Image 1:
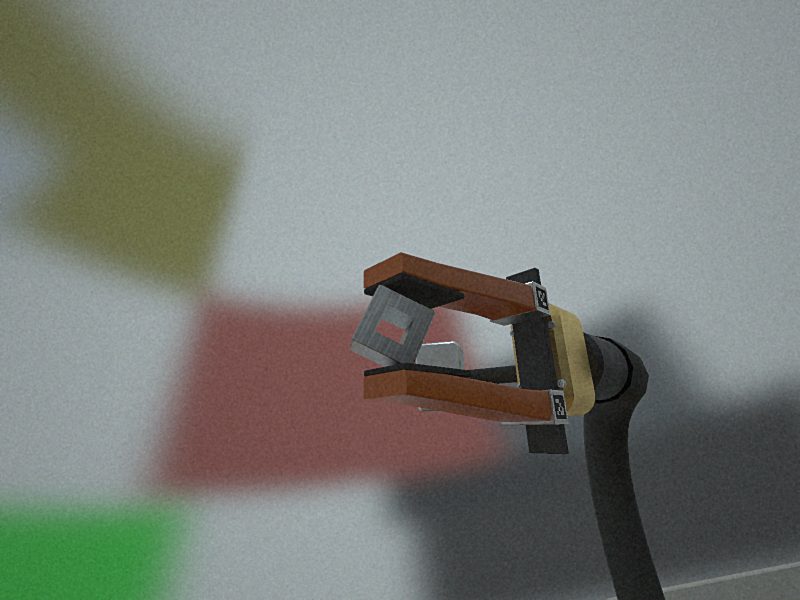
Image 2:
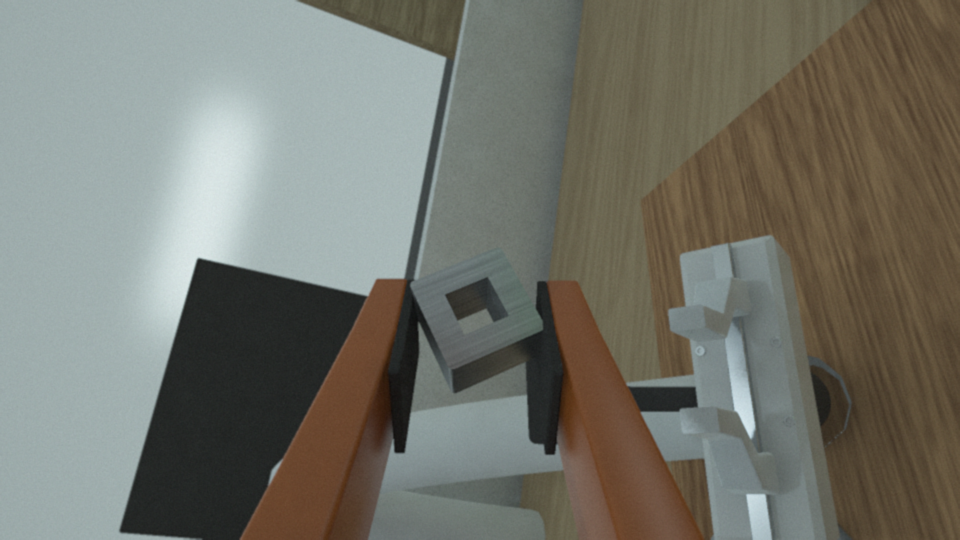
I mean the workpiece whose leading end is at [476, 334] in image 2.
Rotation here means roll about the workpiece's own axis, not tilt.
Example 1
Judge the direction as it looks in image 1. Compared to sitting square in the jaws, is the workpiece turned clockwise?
yes

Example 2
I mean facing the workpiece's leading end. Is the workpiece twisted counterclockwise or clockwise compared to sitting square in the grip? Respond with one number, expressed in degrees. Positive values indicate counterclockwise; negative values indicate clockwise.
-26
